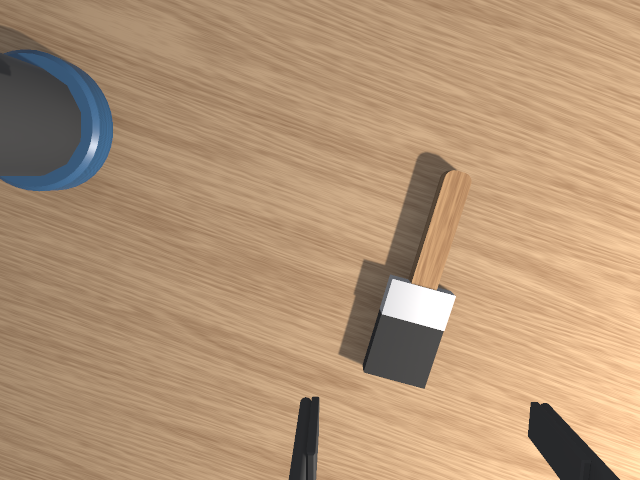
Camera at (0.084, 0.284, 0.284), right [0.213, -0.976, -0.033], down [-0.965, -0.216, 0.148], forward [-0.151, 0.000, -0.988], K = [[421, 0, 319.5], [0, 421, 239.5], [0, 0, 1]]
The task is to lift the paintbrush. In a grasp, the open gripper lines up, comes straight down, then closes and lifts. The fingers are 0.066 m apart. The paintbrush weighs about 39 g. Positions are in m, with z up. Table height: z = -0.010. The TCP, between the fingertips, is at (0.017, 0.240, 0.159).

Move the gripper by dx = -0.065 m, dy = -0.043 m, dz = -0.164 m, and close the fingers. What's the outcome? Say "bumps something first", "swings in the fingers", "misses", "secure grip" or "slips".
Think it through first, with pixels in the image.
Open fingertips: (366, 381) and (457, 383)
Their height above the table: 0.004 m
Way in: clear.
The fingers overlap it by 0.008 m from their tips.
They meet a corner or a slope.
That's too steep for friction to hold.
Answer: slips

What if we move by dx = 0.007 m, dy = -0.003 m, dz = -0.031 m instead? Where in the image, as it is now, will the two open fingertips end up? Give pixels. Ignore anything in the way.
(334, 355) and (504, 358)

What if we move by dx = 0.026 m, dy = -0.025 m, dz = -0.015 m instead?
(408, 338) and (603, 341)

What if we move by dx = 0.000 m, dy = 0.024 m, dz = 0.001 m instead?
(244, 398) and (454, 403)

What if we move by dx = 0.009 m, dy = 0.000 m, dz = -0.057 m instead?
(327, 325) and (475, 328)

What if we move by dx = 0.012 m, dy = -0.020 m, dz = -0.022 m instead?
(382, 361) and (565, 365)

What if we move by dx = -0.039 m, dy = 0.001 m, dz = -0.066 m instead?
(304, 410) and (441, 414)

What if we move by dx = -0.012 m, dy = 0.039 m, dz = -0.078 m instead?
(243, 332) and (374, 335)

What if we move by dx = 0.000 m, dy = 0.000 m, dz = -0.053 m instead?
(323, 346) and (473, 349)
